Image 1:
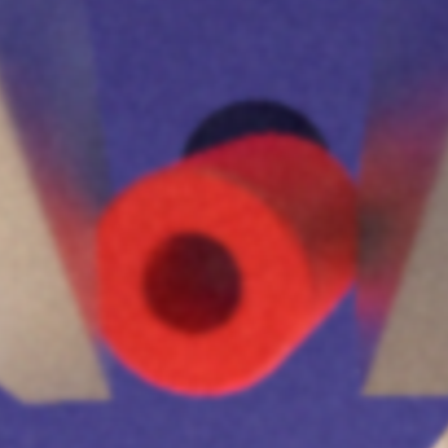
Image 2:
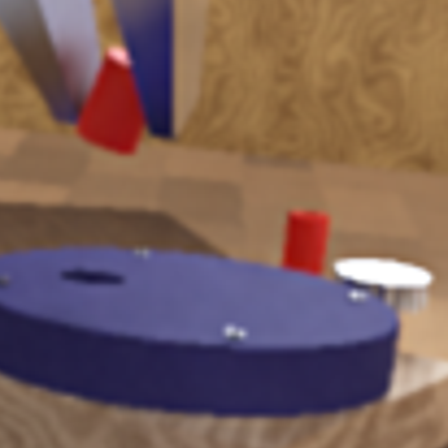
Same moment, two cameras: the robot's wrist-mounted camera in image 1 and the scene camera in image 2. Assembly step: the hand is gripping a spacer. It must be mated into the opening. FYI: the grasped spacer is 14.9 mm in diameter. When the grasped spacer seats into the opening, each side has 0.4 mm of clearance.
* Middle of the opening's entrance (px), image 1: [256, 174]
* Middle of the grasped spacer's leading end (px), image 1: [273, 229]
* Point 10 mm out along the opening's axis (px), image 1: [259, 186]
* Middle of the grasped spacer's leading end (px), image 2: [105, 142]
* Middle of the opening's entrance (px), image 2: [93, 277]
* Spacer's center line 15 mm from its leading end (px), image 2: [128, 82]
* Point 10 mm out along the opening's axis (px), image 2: [96, 235]
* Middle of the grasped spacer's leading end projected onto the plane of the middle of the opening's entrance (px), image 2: [92, 276]
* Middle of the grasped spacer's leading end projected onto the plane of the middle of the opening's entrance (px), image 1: [260, 180]
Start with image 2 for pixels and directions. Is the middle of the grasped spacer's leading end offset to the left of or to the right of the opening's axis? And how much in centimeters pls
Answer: Left, 0.02 cm
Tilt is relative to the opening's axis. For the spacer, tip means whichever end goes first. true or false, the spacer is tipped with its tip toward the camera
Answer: false
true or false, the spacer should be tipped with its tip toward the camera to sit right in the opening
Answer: true
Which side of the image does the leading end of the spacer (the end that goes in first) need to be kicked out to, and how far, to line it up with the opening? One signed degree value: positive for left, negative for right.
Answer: -15.7°
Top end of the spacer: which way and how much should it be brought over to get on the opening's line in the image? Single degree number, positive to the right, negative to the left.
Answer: -15.7°
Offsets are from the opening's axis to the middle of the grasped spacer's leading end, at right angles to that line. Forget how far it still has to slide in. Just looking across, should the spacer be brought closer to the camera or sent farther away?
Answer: closer
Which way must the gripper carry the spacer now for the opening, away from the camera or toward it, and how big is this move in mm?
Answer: Toward the camera, 0.7 mm.
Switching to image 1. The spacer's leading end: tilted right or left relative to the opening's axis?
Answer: Right
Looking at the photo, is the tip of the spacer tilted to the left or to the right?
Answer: To the right.
